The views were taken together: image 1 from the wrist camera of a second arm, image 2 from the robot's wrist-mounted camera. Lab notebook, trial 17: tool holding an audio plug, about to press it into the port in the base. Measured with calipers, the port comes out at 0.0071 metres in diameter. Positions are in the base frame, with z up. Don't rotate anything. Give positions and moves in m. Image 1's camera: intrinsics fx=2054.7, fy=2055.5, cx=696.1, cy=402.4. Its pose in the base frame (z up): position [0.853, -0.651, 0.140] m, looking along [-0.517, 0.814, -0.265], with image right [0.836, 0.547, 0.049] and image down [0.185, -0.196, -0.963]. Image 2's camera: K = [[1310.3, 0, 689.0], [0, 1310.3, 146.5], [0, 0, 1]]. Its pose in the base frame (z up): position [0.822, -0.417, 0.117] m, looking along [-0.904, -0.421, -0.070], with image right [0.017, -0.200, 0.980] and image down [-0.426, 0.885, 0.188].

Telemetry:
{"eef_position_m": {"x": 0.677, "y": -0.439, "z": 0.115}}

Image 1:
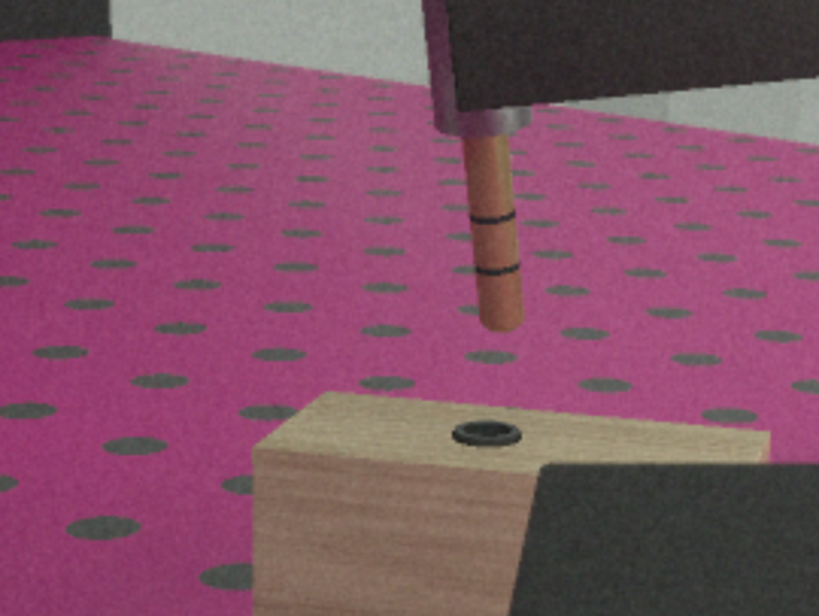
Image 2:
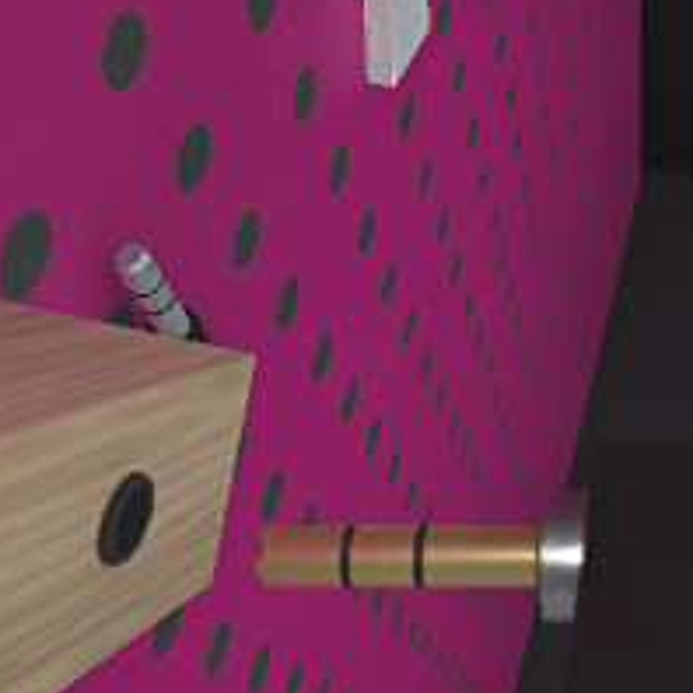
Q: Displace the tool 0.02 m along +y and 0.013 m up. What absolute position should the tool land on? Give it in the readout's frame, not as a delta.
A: {"x": 0.677, "y": -0.419, "z": 0.128}

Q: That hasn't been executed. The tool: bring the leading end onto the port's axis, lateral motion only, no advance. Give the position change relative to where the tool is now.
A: {"x": -0.002, "y": -0.001, "z": 0.000}
